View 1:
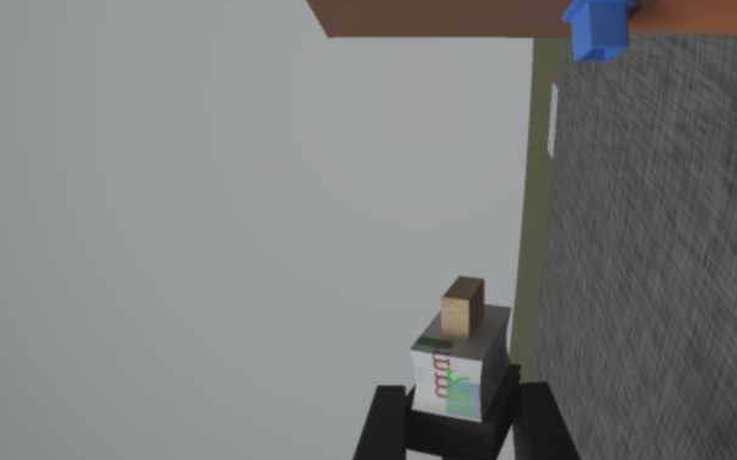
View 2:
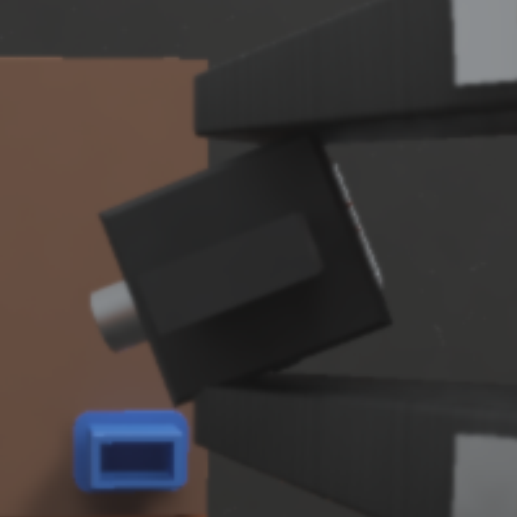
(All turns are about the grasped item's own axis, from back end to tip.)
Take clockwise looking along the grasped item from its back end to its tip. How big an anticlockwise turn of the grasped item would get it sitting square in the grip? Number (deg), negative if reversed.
-21.5
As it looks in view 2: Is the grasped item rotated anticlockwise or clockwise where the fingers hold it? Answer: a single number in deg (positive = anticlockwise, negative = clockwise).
21.5
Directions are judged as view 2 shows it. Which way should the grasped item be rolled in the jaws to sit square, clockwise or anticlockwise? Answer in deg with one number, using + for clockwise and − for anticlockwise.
21.5
